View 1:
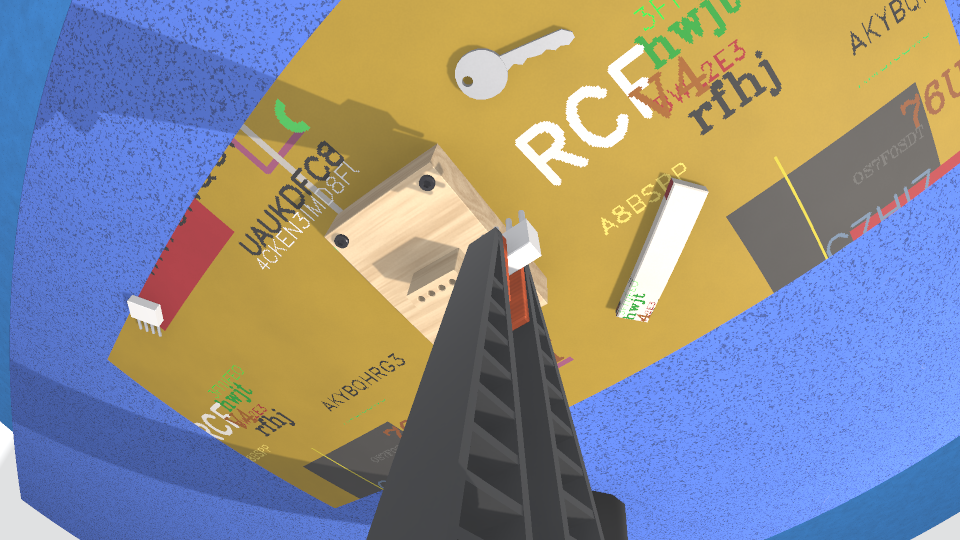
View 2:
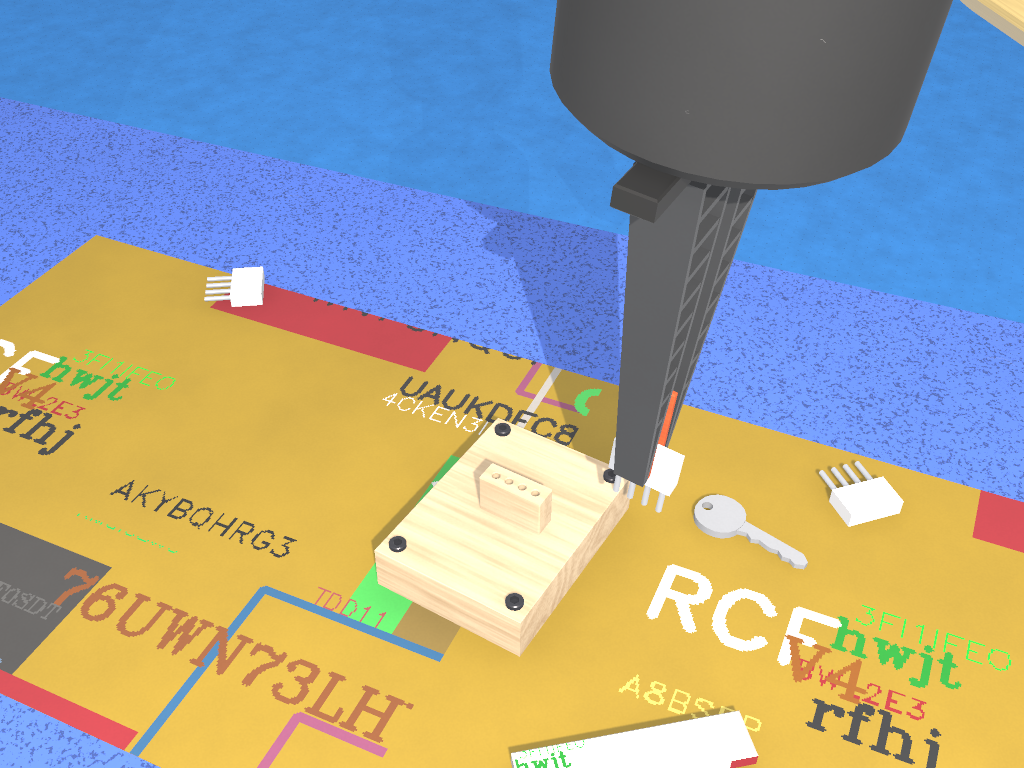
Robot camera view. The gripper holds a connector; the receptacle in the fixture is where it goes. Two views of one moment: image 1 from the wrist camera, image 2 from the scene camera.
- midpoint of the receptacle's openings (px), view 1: (436, 290)
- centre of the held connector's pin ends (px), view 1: (502, 224)
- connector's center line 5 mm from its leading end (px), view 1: (502, 232)
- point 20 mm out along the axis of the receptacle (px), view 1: (427, 327)
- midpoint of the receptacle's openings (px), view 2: (515, 483)
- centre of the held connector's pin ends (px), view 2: (637, 499)
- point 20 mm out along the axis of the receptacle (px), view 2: (516, 439)
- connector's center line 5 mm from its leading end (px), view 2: (639, 489)
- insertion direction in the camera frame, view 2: [-0.01, 0.76, 0.64]
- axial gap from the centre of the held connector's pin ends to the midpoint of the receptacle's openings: 3 mm
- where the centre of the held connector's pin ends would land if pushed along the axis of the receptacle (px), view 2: (636, 507)
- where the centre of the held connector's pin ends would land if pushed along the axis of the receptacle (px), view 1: (502, 219)
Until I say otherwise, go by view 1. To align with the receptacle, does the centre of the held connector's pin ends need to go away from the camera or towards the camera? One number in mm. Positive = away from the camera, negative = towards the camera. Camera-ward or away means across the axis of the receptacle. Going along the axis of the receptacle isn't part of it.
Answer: 36
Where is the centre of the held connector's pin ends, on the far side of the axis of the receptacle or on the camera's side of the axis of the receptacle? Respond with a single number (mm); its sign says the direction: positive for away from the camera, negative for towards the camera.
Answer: -36
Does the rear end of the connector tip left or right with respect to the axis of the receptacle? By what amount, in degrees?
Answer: right, 4 degrees
